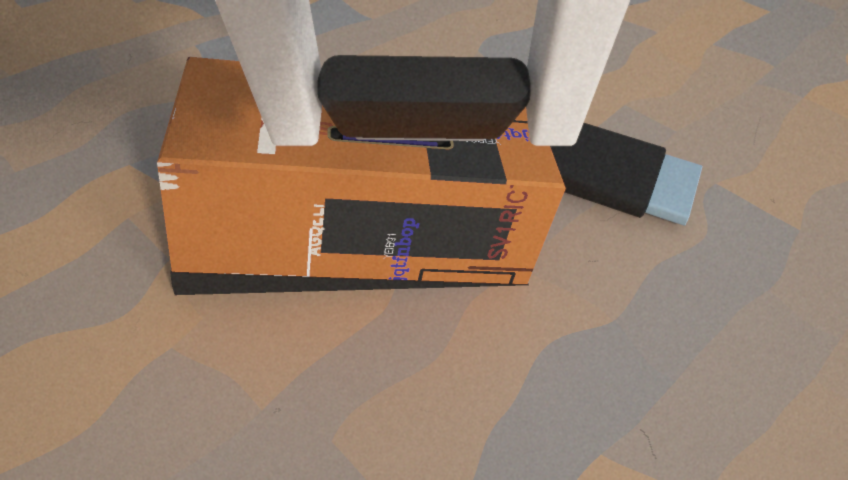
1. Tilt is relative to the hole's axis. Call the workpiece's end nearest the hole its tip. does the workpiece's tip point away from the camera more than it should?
yes
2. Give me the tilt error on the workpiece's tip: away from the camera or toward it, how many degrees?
Away from the camera, 45.8°
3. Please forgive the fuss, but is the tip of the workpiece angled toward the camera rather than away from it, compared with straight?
No
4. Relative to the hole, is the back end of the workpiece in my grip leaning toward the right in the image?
No
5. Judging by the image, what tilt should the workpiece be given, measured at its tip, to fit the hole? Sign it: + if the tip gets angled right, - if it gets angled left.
-2.0°
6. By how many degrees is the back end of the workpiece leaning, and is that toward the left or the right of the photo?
2.0°, toward the left.
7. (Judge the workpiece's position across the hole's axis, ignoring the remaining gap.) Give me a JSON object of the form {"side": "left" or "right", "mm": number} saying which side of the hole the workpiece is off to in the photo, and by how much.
{"side": "right", "mm": 6.1}
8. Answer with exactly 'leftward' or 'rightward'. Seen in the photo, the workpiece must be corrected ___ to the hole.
leftward
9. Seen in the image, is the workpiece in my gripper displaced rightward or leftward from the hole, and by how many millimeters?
Rightward, 6.1 mm
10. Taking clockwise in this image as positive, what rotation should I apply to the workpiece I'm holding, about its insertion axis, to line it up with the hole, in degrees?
-1.7°
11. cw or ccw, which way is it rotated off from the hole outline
cw
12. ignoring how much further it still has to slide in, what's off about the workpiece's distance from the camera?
it's too close
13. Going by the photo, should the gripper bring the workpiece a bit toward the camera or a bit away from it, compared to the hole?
A bit away from the camera, 11.3 mm.
